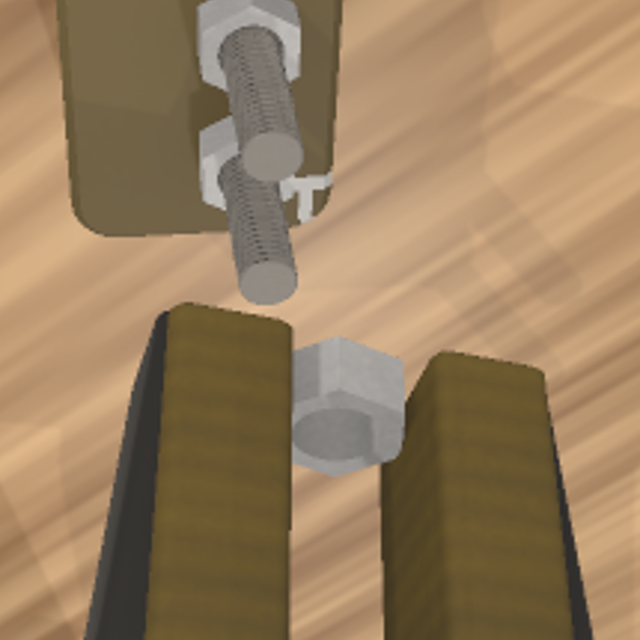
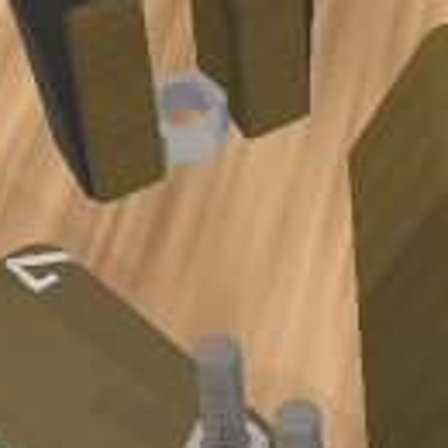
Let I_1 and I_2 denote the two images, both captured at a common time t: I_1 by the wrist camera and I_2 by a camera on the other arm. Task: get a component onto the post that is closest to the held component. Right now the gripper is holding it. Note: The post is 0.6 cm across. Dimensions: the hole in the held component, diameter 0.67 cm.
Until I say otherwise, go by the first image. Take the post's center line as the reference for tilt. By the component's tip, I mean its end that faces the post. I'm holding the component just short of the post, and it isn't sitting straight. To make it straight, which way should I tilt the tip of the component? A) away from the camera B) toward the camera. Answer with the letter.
A
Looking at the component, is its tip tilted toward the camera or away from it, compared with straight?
toward
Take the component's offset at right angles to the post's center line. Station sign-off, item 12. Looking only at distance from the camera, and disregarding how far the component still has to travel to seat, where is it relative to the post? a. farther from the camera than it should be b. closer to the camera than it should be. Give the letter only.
b
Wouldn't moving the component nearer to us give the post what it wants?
No
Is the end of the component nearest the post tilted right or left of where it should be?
right
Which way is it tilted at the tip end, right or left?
right
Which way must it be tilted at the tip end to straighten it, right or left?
left
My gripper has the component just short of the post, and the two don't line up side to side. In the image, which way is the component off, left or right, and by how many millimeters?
Right, 1 mm
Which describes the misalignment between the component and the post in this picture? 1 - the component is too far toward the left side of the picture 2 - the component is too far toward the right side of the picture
2
